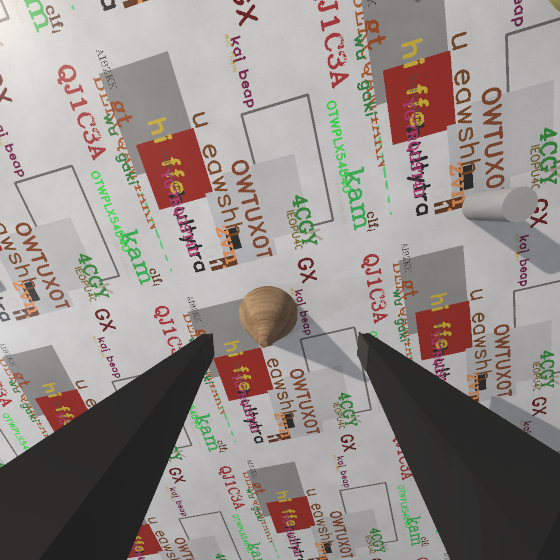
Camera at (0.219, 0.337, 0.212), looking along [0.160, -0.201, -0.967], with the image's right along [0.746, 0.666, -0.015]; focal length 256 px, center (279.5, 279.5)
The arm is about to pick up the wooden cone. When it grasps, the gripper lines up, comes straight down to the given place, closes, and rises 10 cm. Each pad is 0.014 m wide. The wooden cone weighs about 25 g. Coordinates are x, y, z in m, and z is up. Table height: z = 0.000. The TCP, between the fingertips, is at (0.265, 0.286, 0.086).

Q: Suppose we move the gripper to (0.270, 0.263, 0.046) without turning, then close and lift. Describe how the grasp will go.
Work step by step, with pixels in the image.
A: Open fingertips: (212, 342) and (322, 341)
Their height above the table: 0.046 m
Way in: clear.
The fingers overlap it by 0.007 m from their tips.
Width at the pads: 0.010 m
Once gripped, the pads press on it about 25° from head-on.
Weight: about 25 g
Center of mass: (267, 321), 0.000 m horizontally from the middle of where it's gripped
The pads can hold that.
Answer: It's held firmly, and lifts cleanly.
